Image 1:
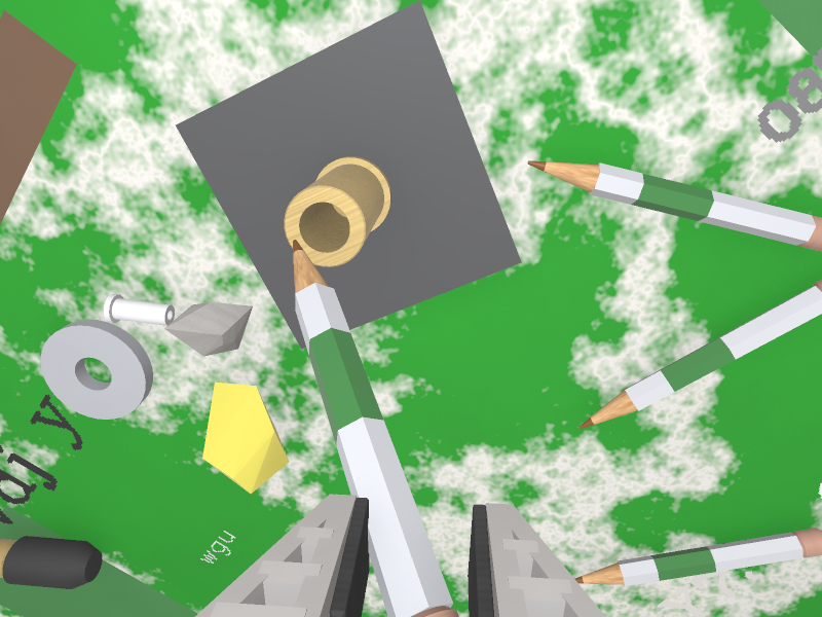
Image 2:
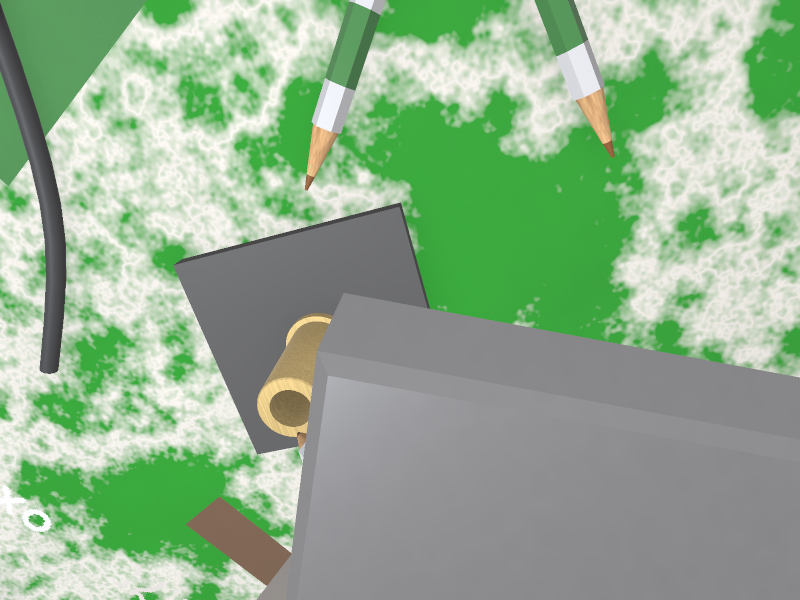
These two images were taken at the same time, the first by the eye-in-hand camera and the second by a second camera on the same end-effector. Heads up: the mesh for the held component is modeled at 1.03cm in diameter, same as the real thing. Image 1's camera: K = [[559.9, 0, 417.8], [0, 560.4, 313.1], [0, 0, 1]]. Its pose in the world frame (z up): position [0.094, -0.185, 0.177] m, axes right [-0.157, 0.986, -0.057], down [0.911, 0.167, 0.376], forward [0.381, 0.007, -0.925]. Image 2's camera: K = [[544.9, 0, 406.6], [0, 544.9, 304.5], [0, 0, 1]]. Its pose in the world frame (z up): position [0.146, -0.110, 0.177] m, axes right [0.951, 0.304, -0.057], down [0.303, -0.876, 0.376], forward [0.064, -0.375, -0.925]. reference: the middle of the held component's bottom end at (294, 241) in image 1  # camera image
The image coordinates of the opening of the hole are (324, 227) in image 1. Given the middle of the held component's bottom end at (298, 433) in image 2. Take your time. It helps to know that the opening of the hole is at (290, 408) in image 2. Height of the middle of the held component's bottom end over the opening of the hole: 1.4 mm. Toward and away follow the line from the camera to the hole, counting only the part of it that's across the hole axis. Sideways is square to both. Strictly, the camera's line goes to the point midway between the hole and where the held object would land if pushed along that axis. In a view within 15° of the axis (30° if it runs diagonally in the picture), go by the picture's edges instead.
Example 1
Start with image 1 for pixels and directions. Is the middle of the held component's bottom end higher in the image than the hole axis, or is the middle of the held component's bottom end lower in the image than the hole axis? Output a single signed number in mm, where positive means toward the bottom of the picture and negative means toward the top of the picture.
3.2

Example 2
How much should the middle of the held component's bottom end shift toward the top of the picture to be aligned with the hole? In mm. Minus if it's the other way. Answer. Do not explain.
3.2

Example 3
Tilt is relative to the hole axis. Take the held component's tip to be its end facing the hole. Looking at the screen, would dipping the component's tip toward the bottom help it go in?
Yes

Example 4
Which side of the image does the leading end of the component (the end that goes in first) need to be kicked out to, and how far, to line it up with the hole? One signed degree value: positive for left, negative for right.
-23°

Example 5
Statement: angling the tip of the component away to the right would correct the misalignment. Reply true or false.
true
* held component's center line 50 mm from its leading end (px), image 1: (346, 393)
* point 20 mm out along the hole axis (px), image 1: (305, 248)
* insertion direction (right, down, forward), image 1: [0.06, -0.38, 0.92]
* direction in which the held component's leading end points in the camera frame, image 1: [-0.35, -0.69, 0.63]
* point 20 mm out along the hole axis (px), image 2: (272, 449)
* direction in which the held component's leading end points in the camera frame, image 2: [-0.41, -0.02, 0.91]
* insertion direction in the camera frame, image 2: [0.06, -0.38, 0.92]
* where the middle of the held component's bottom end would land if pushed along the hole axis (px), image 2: (299, 431)
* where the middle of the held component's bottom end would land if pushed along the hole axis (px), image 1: (296, 239)

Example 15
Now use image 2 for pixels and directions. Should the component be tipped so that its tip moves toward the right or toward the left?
Its tip should move toward the right.

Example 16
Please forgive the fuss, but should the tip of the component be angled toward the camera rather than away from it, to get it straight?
Yes

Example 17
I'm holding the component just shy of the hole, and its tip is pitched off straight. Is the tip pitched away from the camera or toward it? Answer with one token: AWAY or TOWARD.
AWAY
